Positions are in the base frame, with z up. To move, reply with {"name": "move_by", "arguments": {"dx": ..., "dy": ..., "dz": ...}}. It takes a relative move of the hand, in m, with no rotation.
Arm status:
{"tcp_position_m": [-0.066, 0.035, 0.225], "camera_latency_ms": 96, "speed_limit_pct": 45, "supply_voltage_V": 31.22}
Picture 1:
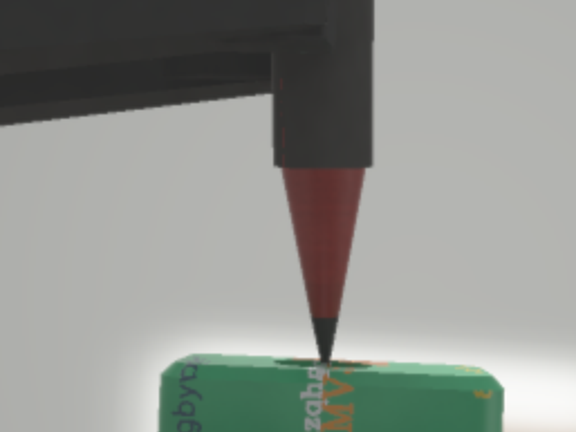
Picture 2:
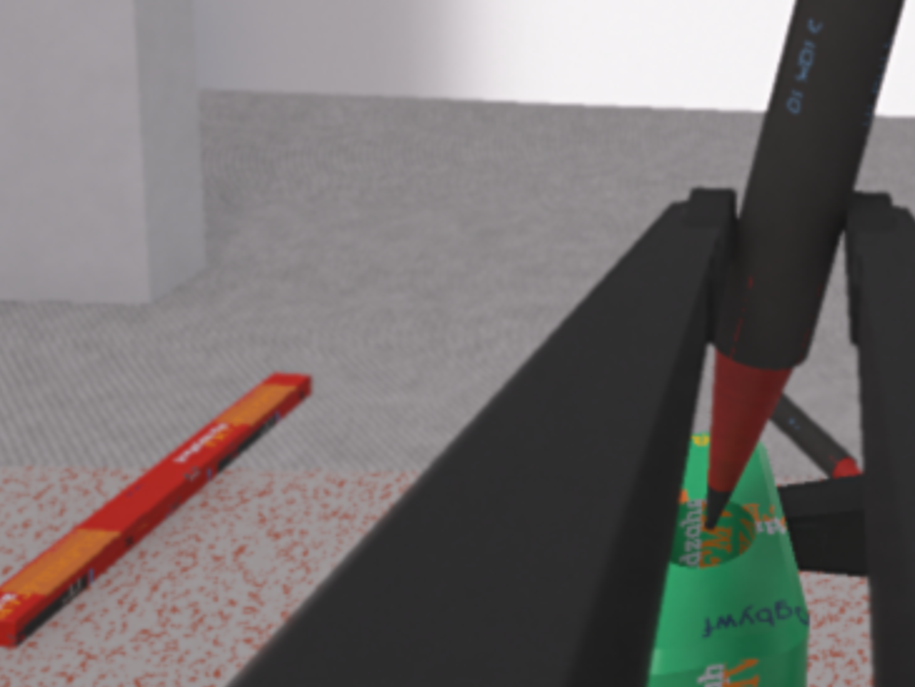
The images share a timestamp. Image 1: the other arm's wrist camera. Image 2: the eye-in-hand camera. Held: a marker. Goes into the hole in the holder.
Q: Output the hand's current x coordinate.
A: -0.066
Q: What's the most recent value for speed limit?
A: 45%
